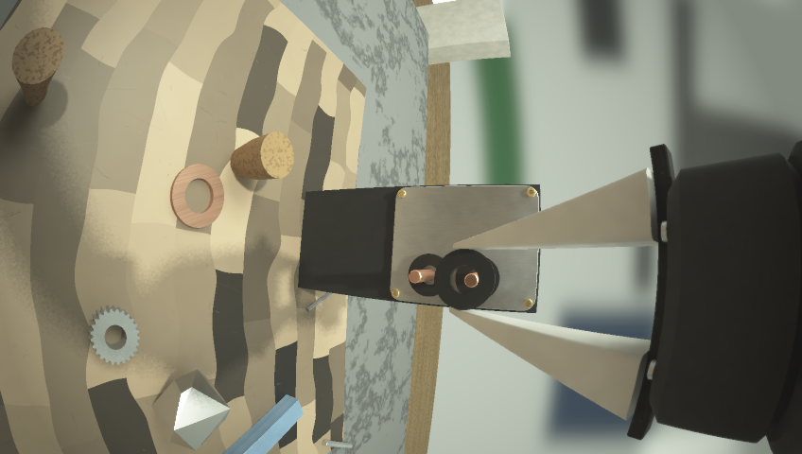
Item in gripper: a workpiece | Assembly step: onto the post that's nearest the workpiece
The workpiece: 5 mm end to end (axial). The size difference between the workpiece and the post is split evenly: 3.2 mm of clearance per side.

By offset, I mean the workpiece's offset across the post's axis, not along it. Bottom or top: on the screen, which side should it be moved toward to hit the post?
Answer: bottom
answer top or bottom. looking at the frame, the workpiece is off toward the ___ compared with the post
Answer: top
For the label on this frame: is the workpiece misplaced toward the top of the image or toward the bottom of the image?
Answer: Top
